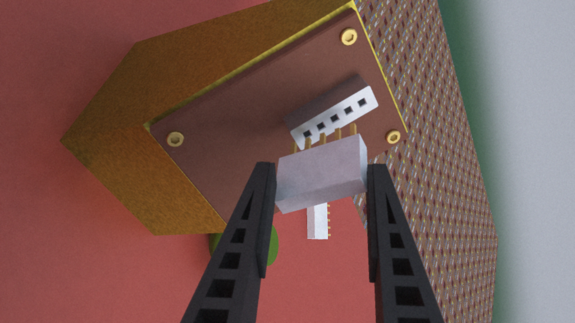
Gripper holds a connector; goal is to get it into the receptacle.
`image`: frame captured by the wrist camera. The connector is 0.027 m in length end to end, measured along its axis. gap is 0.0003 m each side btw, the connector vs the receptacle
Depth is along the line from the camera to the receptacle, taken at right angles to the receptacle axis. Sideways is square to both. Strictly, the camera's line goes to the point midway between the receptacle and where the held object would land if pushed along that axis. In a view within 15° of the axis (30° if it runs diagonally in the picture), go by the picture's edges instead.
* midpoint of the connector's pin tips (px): [322, 134]
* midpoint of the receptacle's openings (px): [334, 118]
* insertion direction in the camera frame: [-0.26, -0.55, 0.80]
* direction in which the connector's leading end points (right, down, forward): [0.08, -0.68, 0.73]
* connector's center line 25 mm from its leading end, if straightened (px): [350, 179]
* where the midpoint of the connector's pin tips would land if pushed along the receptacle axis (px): [319, 128]
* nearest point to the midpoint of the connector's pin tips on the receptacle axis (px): [338, 124]

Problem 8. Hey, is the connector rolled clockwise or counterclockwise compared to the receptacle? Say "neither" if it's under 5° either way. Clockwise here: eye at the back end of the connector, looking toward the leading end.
neither

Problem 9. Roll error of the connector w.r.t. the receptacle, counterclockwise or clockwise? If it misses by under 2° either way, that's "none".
none

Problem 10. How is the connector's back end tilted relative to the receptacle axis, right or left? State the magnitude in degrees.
left, 21°

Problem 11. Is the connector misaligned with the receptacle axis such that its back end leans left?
yes

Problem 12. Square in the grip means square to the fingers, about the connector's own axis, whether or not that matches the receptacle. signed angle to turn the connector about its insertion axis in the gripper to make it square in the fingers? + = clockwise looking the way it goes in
+23°
